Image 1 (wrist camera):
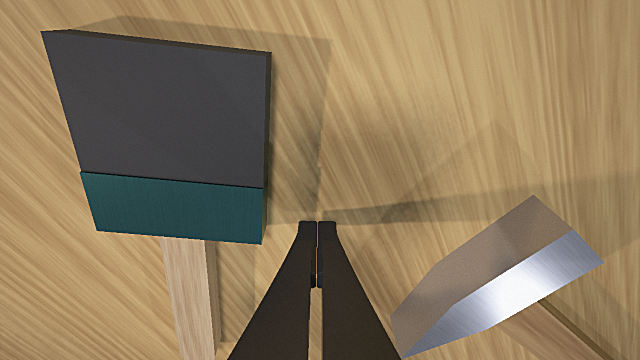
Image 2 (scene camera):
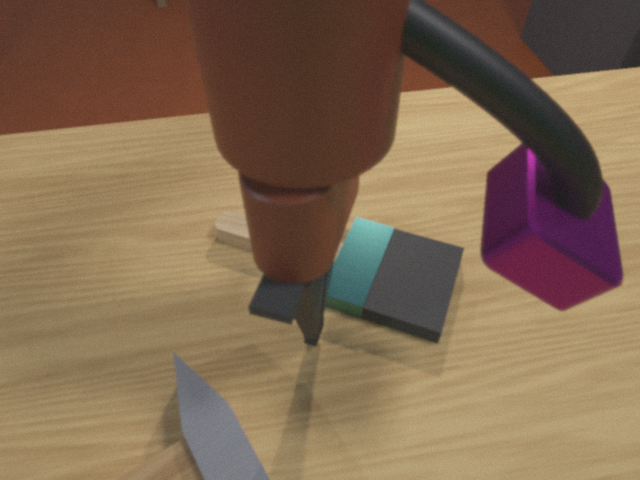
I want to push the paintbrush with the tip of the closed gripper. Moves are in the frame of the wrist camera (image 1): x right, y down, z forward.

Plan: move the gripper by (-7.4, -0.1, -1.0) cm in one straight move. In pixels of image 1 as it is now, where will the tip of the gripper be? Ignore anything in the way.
(125, 229)

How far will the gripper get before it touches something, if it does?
About 1.3 cm

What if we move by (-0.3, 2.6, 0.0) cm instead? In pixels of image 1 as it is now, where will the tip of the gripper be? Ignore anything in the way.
(309, 290)

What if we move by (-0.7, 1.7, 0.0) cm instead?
(301, 268)

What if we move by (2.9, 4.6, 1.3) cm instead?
(381, 322)
